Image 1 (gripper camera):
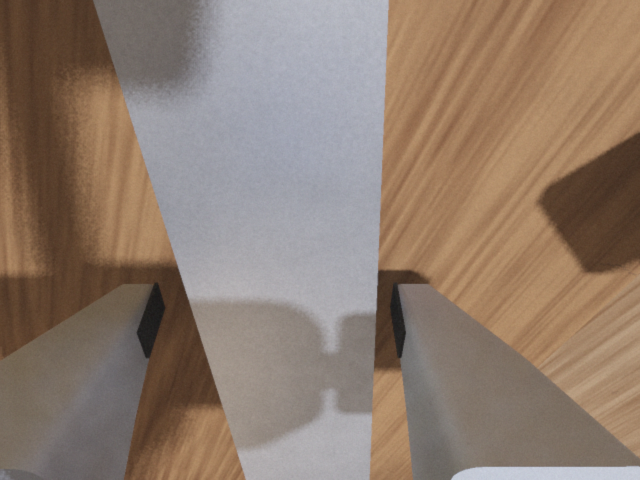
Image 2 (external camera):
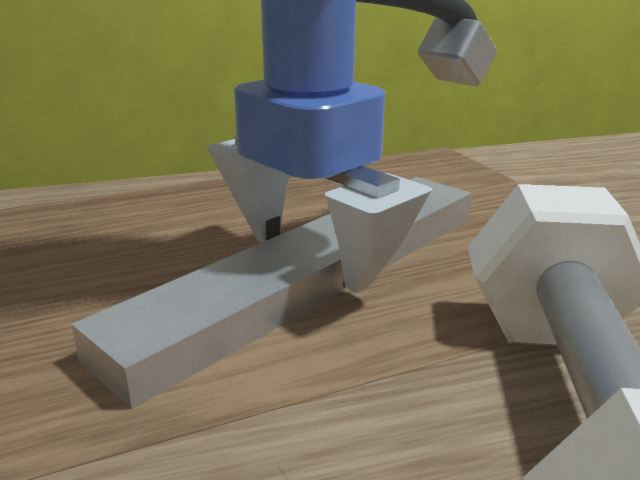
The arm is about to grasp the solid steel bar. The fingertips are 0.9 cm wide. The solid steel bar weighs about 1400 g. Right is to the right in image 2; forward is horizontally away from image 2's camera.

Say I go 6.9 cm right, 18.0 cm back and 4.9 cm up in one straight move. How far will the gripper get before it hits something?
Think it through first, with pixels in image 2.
Path of the gripper's tip: [309, 263] to [606, 455]
Height above the table: 0.7 cm to 5.6 cm
After 1.3 cm, a finger hits the solid steel bar at [287, 232].
Answer: About 1.3 cm
